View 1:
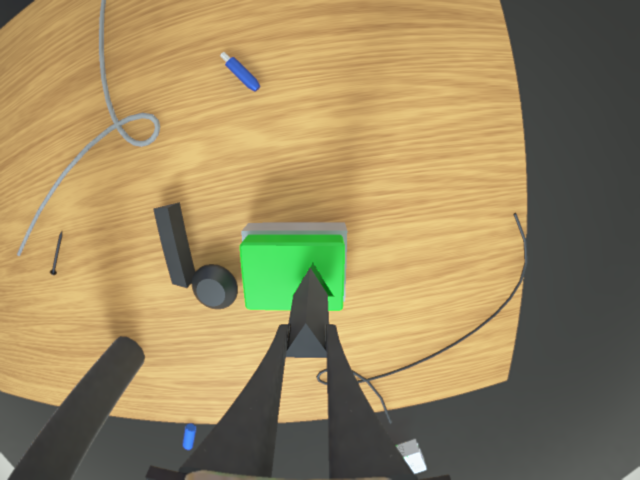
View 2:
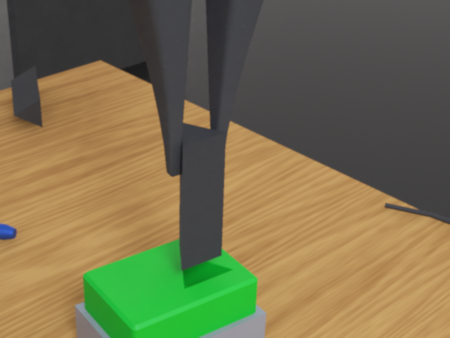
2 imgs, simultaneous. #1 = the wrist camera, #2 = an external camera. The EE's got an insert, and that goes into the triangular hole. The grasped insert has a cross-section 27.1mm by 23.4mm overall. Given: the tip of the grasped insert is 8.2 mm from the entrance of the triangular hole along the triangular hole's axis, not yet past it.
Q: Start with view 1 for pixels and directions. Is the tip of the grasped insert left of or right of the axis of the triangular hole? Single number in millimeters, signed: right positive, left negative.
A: -2.1
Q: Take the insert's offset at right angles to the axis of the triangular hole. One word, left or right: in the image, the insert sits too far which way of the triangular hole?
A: left
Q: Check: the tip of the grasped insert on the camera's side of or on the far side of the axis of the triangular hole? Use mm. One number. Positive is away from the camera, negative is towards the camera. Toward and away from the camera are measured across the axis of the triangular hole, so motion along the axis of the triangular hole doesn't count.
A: -3.1
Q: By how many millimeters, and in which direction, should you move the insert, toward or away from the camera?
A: 3.1 mm away from the camera
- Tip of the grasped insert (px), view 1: [310, 286]
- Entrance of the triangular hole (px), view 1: [313, 285]
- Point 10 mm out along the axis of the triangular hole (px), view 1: [312, 291]
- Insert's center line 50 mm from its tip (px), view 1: [308, 320]
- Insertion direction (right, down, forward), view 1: [0.00, -0.29, 0.96]
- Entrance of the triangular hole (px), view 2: [199, 270]
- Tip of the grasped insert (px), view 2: [194, 256]
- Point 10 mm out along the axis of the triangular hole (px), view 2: [200, 255]
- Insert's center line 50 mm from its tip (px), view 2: [195, 179]
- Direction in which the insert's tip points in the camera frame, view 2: [-0.03, 0.87, 0.49]
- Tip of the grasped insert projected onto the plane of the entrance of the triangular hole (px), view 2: [193, 268]
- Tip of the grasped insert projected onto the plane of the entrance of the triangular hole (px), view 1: [310, 281]
